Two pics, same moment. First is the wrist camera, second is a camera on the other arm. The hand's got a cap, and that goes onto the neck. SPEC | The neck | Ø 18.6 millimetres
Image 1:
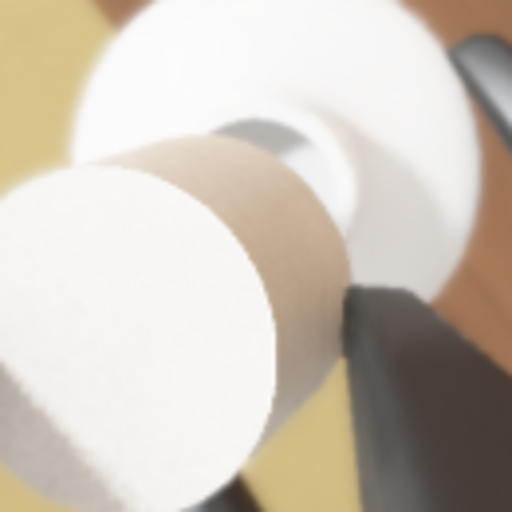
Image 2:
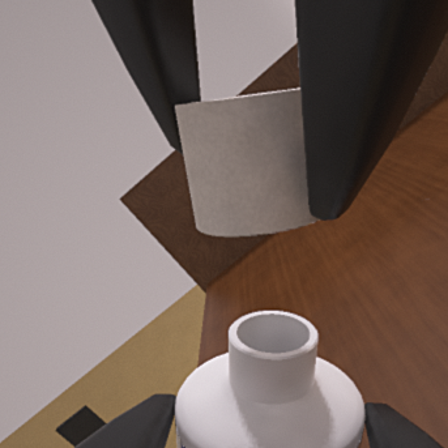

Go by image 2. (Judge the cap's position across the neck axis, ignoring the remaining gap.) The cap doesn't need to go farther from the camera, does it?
Yes, it does.
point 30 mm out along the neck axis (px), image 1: (218, 265)
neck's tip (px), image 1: (256, 198)
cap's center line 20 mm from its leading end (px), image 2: (247, 100)
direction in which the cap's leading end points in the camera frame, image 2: [0.12, 0.91, 0.39]

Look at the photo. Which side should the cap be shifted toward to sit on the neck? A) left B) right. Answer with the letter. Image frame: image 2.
B

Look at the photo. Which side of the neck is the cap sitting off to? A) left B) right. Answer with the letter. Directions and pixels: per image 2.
A
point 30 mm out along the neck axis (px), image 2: (279, 189)
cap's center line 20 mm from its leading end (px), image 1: (108, 341)
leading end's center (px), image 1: (205, 284)
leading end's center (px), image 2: (262, 218)

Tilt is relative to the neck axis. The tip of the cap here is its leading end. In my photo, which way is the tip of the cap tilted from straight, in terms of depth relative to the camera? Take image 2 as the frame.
Toward the camera

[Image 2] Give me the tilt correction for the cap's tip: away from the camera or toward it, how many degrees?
Away from the camera, 8°

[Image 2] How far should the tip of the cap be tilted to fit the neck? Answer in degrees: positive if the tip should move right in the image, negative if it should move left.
-9°

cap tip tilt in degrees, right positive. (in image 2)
9
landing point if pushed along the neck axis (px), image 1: (238, 226)
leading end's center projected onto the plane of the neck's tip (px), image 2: (259, 335)
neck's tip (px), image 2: (273, 332)

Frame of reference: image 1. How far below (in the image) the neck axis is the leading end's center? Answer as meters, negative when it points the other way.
0.003

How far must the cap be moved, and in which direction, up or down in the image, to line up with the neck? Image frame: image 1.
3 mm up

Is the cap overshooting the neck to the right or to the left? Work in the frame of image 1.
left
